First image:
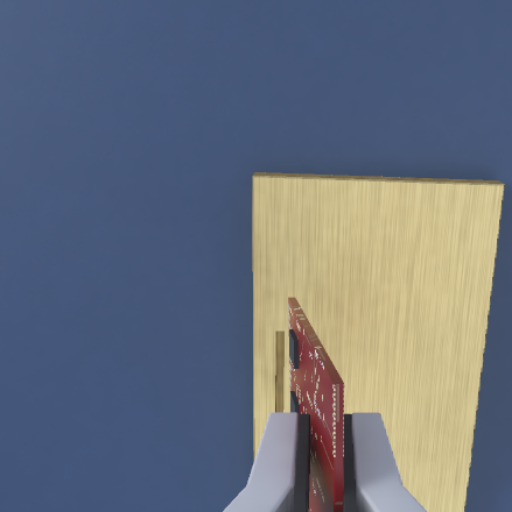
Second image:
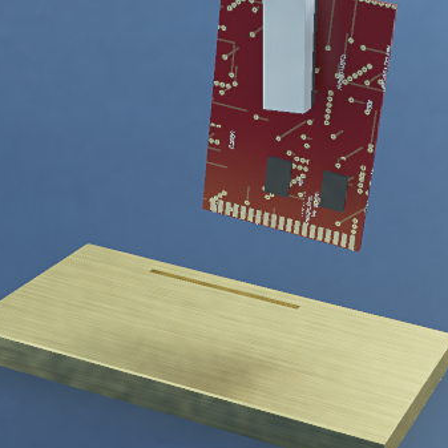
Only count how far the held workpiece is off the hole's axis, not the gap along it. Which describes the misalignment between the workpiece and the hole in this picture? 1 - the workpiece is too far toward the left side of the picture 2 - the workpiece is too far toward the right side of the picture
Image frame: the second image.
2
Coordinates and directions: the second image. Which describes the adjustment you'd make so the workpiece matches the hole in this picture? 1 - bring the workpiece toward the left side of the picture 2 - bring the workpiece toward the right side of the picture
1
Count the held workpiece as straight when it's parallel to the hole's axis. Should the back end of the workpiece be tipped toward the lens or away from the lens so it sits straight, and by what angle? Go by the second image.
Away from the lens, 9°
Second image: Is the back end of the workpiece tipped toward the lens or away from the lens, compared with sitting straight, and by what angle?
Toward the lens, 9°
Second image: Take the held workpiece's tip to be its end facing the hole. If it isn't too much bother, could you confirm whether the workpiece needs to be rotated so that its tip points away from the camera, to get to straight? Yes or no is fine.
No
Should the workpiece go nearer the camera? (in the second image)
No
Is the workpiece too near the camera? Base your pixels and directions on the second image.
Yes
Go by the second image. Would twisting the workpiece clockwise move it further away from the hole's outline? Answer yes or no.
No
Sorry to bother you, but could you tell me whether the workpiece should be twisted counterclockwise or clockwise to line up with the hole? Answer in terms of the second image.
Clockwise
